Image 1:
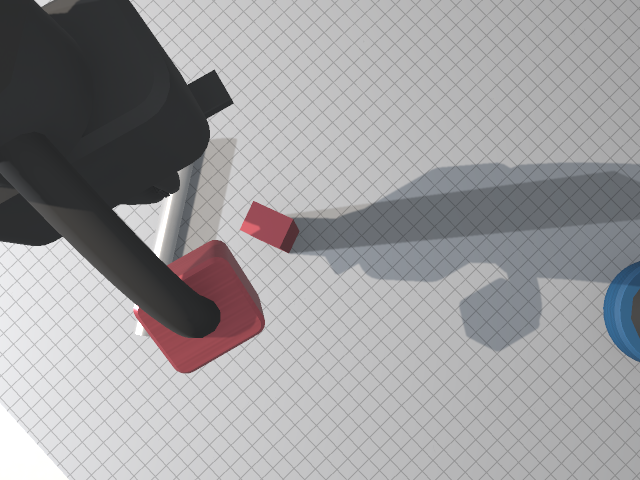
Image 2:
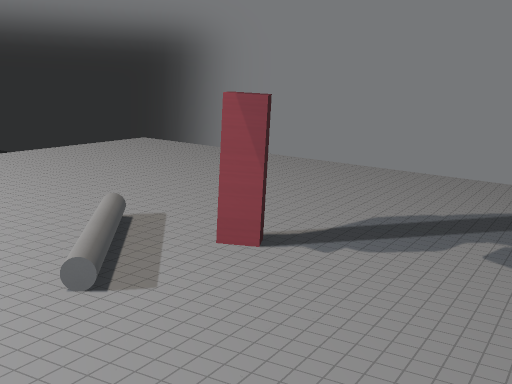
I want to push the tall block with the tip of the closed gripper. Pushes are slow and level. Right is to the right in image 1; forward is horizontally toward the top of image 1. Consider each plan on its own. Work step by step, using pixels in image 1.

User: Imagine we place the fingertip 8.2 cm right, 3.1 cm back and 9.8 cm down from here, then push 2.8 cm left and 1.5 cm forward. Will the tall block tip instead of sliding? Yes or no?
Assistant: Center of mass: (273, 230)
Path: (315, 253) to (277, 232)
The push is 6.3 cm up, and the edge of the base is 1.5 cm past the center of mass.
Tipping takes table friction over about 0.2, and most tables have more.
Answer: Yes

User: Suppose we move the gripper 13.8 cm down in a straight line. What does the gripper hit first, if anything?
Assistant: Path of the gripper's tip: (165, 191) to (216, 217)
Height above the table: 16.1 cm to 2.3 cm
Nothing is in the way.
Answer: Nothing
